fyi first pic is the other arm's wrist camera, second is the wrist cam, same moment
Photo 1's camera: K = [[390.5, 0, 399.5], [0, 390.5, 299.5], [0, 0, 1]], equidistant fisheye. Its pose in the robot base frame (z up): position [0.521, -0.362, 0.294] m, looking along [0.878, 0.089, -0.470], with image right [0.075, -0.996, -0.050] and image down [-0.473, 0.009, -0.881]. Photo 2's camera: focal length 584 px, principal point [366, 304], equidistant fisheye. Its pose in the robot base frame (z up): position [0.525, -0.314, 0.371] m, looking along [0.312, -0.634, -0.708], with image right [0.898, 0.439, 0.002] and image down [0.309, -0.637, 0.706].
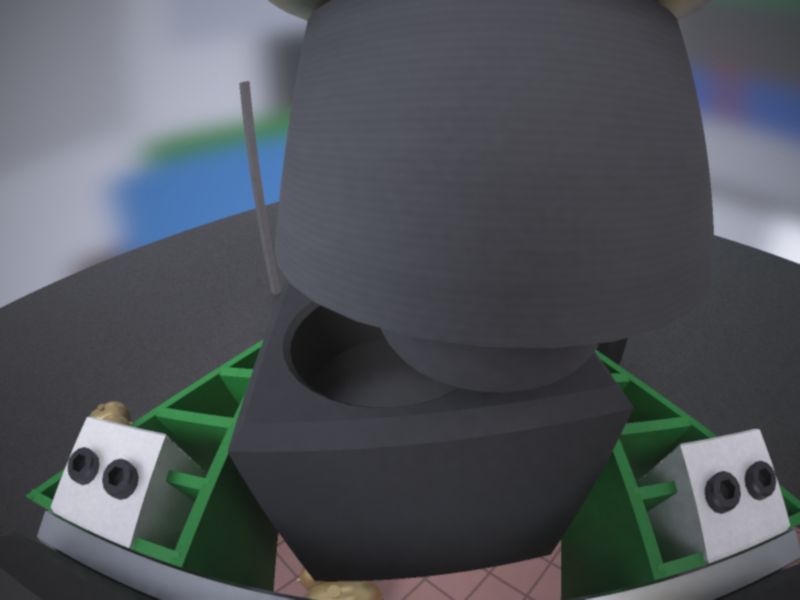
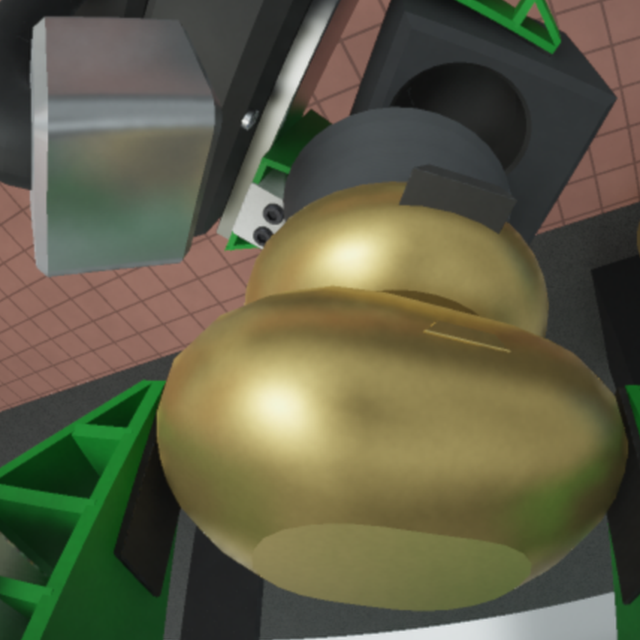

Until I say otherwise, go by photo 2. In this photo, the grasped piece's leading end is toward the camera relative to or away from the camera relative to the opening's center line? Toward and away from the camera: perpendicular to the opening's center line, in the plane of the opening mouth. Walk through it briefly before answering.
Photo 2: tip at [397, 179], opening at [458, 131]
Photo 1: tip at [491, 317], opening at [390, 327]
Let g be the gap along the axis, d the offset away from photo 2's camera, and s the offset to the right in photo 2
s ≈ -13.3 mm
In photo 2 it looks 7.2 mm out along the axis: 0.46 g + 0.88 d + 0.11 s = 7.2
In photo 1 it looks 0.2 mm out along the axis: 0.82 g + 0.25 d + 0.52 s = 0.2
Solving: g = 6.8 mm, d = 6.3 mm
Final answer: Away
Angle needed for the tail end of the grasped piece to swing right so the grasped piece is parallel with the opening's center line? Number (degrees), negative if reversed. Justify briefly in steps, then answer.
Tip at [397, 179]
50 mm back along its center line: [395, 368]
If it were straight, that would be at [395, 372]
The difference has a component of 1.6 px right
At about 7.33 px/mm, that's 1.6 / 7.33 = 0.2 mm
Its tail end leans asin(0.2 / 50) = 0° that way
Final answer: 0
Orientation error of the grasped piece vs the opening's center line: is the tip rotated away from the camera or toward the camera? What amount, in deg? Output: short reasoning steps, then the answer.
If it were straight, the grasped piece would be seen about 31° from end-on
It's seen about 30° from end-on
Its tail end leans 31 - 30 = 1° toward the camera, so its tip points away from the camera
Final answer: Away, 1°
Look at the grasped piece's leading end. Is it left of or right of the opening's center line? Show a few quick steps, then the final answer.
Tip at [397, 179], opening at [458, 131]
Gap along the axis ≈ 6.7 mm
Pushed straight in, it lands at [397, 163]
Its miss has a component of 64.1 px left
Scale that way ≈ 4.82 px/mm
Offset = 64.1 / 4.82 = 13.3 mm
Final answer: Left
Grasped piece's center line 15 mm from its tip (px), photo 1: [496, 186]
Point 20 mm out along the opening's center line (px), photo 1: [378, 185]
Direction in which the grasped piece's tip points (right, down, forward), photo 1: [0.07, 0.85, 0.52]
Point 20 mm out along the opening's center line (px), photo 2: [468, 182]
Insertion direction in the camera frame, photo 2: [0.05, -0.69, 0.72]
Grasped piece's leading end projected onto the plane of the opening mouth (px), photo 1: [487, 362]
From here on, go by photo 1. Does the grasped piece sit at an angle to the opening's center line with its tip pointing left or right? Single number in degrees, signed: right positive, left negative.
1
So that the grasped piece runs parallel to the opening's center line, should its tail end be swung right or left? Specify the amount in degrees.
Right, 1°
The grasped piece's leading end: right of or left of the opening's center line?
Right
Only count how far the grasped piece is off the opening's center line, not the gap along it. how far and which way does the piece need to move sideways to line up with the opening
12.6 mm left
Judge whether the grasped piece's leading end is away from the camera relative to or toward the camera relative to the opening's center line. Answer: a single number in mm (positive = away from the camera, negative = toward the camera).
-7.5
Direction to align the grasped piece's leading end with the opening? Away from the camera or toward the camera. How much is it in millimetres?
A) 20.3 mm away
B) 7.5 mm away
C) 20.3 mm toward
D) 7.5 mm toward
B
